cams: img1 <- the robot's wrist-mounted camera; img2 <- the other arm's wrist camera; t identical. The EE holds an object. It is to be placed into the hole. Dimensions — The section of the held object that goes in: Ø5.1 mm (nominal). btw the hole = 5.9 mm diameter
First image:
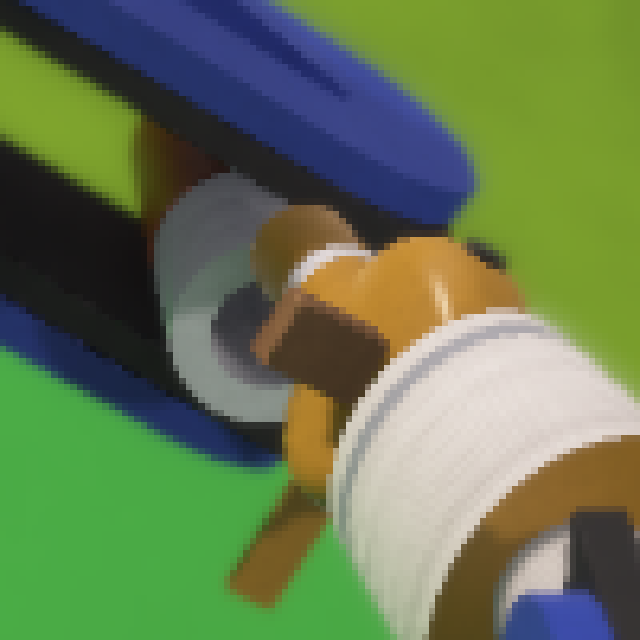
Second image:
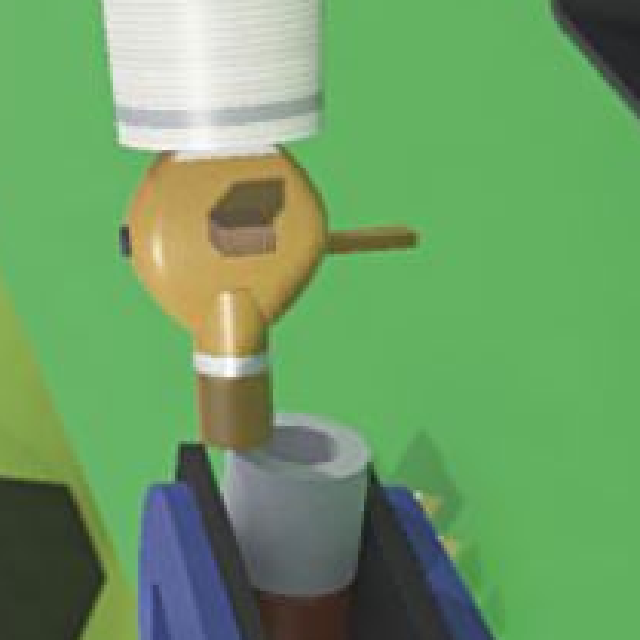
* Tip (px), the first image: [299, 251]
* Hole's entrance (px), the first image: [270, 333]
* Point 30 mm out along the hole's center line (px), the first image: [355, 636]
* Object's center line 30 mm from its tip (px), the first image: [529, 538]
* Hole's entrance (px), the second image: [298, 444]
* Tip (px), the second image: [236, 438]
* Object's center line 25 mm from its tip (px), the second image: [217, 84]
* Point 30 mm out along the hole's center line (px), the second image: [341, 35]
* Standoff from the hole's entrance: 1 mm
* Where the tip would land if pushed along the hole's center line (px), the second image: [235, 455]
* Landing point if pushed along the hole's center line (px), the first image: [296, 240]

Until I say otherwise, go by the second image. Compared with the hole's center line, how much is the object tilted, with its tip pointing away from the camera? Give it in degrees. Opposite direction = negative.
-8

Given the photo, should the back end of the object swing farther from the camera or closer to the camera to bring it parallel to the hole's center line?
Closer

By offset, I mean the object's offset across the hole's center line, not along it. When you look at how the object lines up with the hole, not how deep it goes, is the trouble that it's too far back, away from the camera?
No

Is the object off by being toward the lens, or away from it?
Toward the lens, 3 mm.

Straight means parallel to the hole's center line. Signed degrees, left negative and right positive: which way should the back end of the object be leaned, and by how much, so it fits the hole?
+8°

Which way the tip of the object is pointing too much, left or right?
It points too much to the right.

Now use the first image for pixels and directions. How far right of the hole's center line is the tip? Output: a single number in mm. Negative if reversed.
+2

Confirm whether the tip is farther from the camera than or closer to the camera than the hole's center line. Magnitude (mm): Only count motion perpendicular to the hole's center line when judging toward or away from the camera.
Closer, 4 mm

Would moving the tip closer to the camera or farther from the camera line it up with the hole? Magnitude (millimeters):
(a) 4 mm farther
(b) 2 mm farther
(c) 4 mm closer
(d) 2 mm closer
a
